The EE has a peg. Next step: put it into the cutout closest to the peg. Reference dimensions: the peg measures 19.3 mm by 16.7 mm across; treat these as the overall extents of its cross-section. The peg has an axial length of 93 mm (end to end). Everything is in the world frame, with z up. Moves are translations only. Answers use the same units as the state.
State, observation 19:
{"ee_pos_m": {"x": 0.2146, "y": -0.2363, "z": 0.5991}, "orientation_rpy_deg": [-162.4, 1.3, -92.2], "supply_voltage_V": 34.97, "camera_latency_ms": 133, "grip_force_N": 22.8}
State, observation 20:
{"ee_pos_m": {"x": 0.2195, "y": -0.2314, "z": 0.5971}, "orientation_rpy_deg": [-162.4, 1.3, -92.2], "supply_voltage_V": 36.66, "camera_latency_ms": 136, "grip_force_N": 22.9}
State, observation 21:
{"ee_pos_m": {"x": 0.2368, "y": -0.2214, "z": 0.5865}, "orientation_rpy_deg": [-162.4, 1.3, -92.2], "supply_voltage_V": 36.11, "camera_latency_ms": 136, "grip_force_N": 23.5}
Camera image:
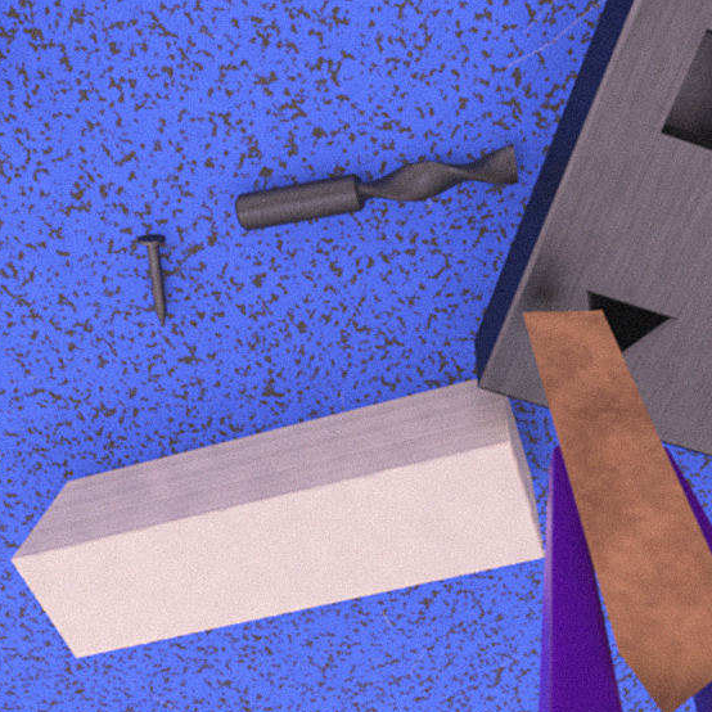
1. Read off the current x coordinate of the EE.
0.2368 m

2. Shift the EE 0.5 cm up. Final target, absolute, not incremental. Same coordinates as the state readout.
{"x": 0.2368, "y": -0.2214, "z": 0.5915}

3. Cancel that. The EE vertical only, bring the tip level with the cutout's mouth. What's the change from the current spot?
{"x": 0.0000, "y": 0.0000, "z": -0.0135}

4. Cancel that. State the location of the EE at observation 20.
{"x": 0.2195, "y": -0.2314, "z": 0.5971}
